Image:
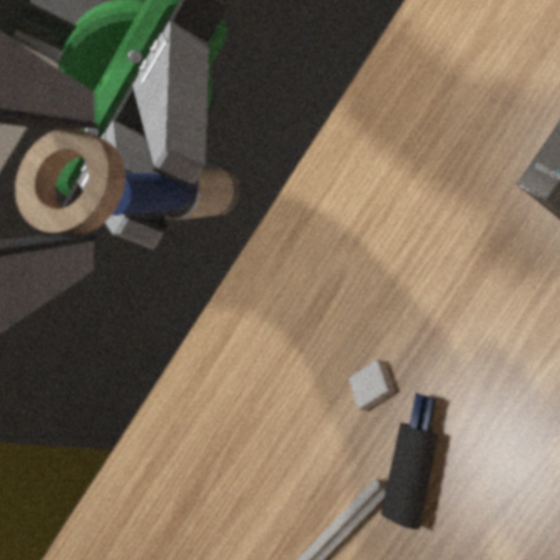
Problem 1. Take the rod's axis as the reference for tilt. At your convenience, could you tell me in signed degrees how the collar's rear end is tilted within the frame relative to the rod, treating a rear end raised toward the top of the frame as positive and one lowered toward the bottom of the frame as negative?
+12.0°
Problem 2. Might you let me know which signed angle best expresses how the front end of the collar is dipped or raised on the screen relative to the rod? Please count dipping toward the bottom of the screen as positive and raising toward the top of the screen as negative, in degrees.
+12.0°
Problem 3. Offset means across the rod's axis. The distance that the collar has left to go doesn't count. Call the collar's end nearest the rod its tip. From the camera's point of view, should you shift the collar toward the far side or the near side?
The far side
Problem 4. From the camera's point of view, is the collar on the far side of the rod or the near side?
The near side
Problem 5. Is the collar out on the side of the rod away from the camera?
No
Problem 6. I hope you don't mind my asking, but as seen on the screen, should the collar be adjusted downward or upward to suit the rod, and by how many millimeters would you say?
Downward, 2 mm
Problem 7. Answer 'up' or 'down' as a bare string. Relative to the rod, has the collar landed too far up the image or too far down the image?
up
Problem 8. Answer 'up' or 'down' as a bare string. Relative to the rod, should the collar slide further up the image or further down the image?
down
